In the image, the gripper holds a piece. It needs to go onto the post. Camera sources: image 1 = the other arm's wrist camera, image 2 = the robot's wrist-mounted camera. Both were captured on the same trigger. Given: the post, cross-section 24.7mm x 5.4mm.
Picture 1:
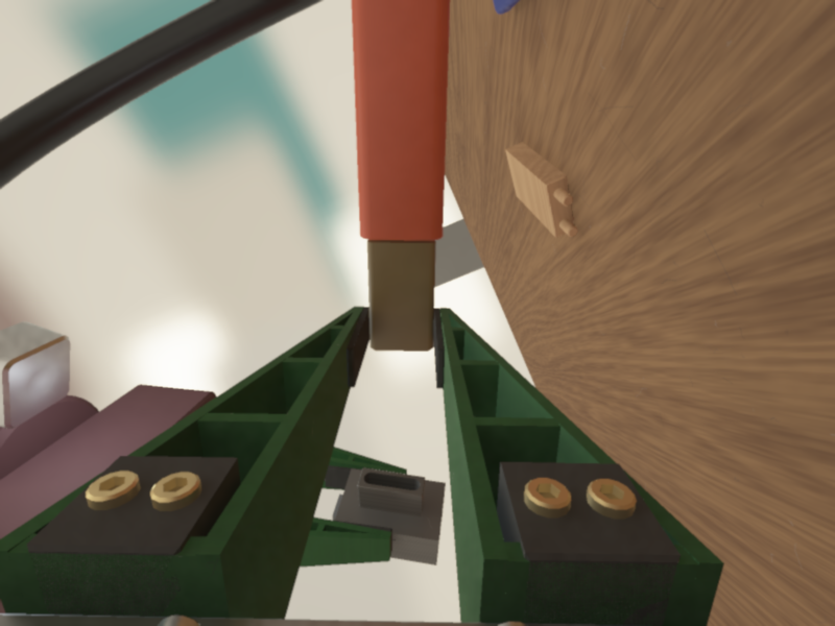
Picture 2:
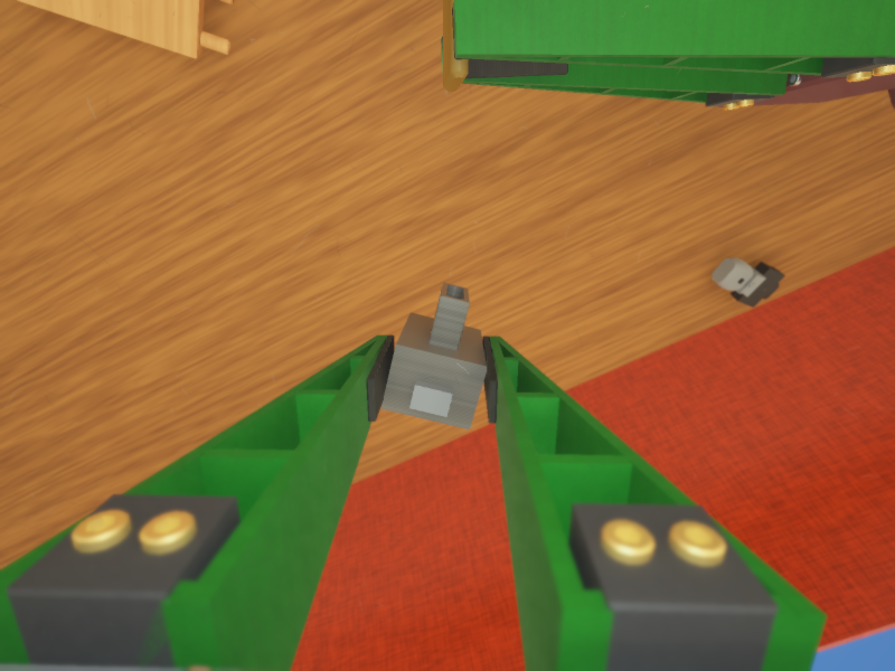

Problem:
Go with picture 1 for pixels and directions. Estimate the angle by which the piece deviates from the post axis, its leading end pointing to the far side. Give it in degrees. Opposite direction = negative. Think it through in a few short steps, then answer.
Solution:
Leading end at (391,481)
30 mm back along its center line: (392,518)
If it were straight, that would be at (392,532)
The difference has a component of 12.3 px to the far side
At about 1.7 px/mm, that's 12.3 / 1.7 = 7.2 mm
Its rear end leans asin(7.2 / 30) = 14° that way, so its leading end points to the near side
Answer: -14
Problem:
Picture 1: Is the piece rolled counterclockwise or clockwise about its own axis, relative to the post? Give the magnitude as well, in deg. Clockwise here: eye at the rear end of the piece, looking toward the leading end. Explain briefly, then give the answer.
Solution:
Across its leading end, its midline runs from (359,476) to (424,486)
Matched to the post, that would run from (359,480) to (424,482)
So it's rolled about 8° counterclockwise
Answer: 8 degrees counterclockwise
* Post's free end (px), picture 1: (401,349)
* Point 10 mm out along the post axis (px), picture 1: (401,372)
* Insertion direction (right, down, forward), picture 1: [0.01, -0.93, -0.36]
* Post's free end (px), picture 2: (454,85)
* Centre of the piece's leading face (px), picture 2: (455,291)
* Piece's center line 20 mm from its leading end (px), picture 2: (441,346)
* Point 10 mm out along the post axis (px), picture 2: (454,120)
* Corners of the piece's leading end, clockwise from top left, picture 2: (442,282), (468,288), (470,302), (440,295)
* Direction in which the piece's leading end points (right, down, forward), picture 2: [0.24, -0.94, -0.25]
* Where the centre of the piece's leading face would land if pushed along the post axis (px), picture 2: (457,82)
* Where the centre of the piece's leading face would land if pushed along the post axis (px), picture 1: (389,349)
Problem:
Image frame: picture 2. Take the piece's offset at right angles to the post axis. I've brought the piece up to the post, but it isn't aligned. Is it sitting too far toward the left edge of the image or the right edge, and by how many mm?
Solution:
The right edge, 0.8 mm
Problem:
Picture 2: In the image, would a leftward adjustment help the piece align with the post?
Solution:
Yes
